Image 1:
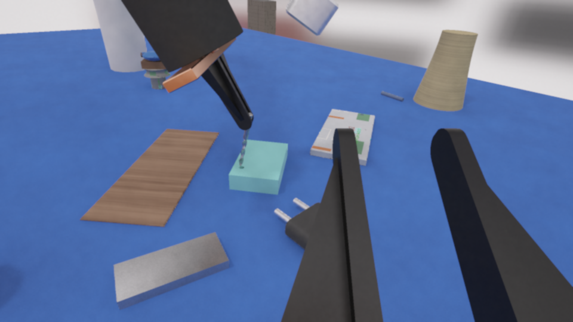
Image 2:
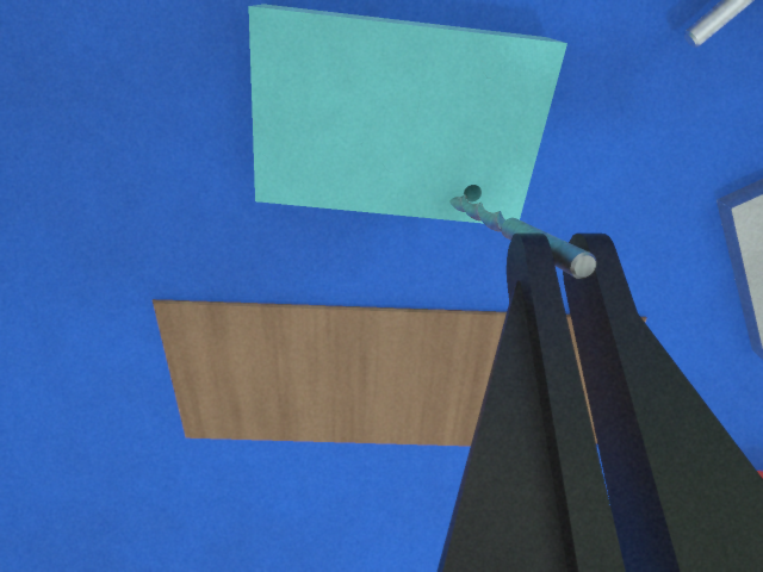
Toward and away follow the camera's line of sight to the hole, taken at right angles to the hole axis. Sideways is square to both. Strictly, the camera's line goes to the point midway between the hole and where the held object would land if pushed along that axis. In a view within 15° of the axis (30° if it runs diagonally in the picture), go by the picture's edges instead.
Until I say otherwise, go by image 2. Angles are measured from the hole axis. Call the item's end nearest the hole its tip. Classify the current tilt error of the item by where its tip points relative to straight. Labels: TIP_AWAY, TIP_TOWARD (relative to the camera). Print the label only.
TIP_AWAY
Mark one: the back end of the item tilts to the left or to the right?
right
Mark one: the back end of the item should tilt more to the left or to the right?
left
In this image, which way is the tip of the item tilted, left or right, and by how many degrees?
Left, 15 degrees
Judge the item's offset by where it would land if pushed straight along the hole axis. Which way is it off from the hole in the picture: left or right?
Left
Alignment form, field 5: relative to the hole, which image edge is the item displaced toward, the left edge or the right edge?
Left edge
